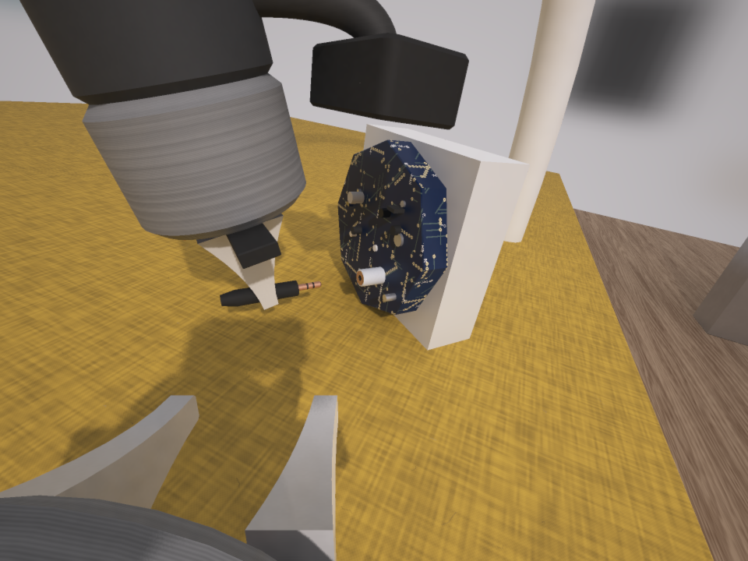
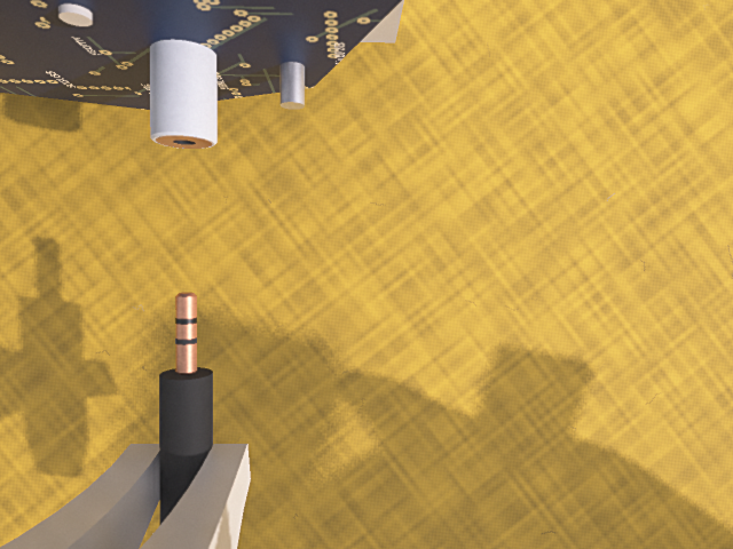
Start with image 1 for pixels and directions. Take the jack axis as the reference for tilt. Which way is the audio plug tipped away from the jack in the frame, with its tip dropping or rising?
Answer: rising
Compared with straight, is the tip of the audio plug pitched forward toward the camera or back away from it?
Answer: The tip is pitched forward toward the camera.
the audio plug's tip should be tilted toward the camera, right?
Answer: no
